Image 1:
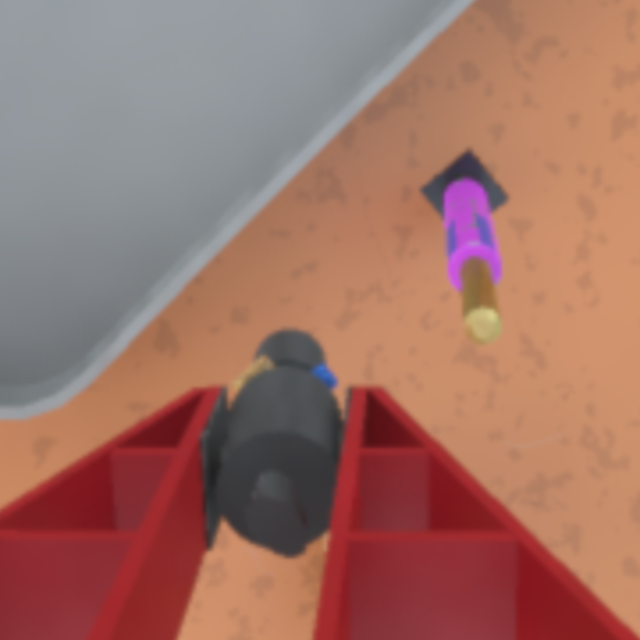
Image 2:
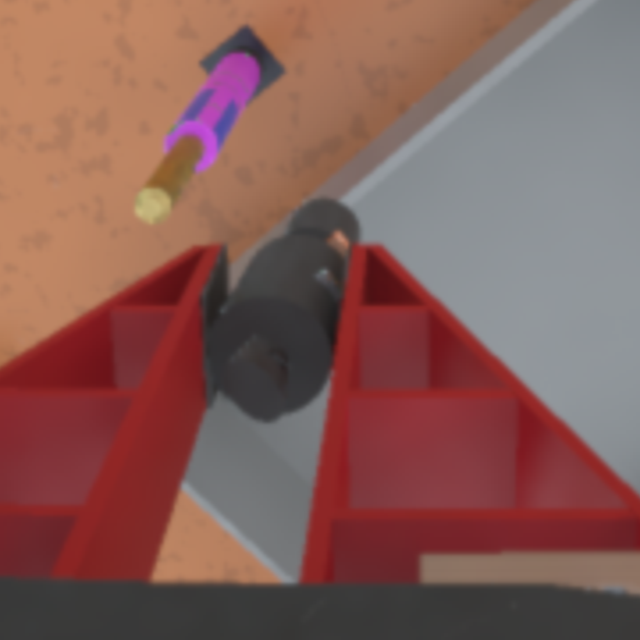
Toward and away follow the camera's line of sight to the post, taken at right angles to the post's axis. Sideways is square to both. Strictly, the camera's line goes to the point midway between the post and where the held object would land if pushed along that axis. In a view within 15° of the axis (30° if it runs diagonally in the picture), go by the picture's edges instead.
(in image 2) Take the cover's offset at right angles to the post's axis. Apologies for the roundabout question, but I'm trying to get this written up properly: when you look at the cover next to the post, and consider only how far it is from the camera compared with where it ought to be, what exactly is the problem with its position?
It's too close to the camera
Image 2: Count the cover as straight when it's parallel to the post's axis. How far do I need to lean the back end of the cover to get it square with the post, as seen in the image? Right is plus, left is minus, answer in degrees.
4°
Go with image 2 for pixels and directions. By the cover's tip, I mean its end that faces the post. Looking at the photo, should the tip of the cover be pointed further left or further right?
It should be pointed further left.
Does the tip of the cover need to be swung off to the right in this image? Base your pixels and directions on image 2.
No.
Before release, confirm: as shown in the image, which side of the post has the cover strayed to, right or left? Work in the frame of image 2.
Right
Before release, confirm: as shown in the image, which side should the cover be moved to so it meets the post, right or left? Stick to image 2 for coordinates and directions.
Left
